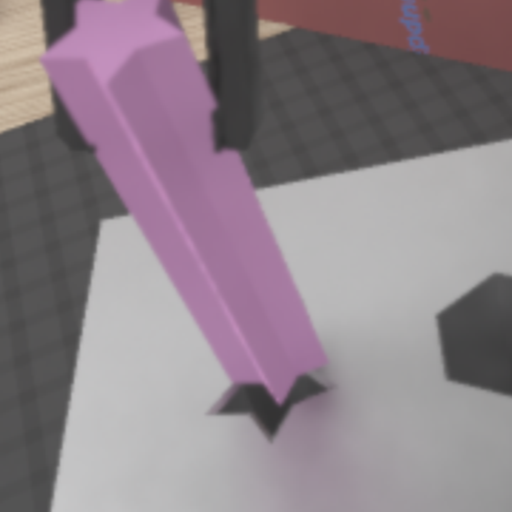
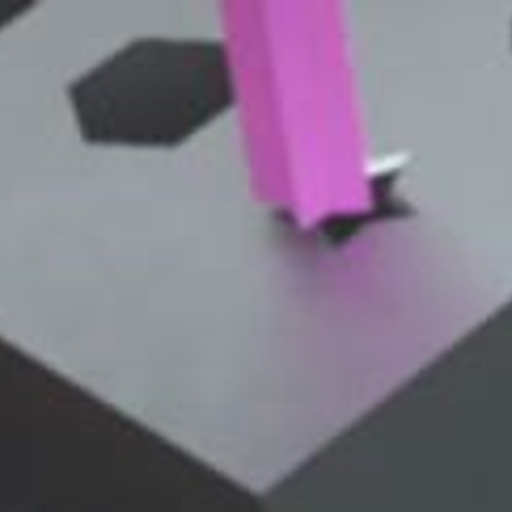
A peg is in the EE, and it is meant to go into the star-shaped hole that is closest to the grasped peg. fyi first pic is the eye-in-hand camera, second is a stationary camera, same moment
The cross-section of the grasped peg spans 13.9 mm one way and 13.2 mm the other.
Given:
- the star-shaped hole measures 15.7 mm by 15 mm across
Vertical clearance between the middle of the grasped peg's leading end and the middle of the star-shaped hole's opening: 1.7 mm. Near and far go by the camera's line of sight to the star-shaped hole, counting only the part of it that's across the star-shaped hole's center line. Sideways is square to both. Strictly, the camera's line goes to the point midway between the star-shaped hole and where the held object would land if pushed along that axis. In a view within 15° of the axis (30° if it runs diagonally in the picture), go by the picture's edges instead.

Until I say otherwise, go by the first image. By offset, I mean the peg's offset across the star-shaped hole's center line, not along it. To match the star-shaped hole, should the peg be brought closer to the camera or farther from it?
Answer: Closer

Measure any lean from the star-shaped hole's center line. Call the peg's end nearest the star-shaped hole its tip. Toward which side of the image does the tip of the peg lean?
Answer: Right

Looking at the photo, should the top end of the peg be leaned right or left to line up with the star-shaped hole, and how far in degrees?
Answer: Right, 3°

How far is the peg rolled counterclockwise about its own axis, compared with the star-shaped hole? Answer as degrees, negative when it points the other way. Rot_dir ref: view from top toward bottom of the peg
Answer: -2

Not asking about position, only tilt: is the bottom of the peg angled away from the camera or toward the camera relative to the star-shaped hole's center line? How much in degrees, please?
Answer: away, 7°

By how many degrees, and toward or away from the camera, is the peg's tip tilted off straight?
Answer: 7 degrees, away from the camera.

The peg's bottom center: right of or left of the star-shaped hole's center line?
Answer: right
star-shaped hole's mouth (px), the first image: (271, 382)
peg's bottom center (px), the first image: (280, 358)
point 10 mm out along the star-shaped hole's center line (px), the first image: (253, 339)
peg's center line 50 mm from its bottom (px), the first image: (165, 131)
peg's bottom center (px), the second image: (317, 194)
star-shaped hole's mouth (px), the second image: (347, 198)
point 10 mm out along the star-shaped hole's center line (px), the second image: (326, 131)
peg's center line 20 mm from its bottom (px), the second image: (293, 46)
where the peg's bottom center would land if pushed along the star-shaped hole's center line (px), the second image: (321, 205)
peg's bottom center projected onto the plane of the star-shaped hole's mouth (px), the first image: (283, 365)
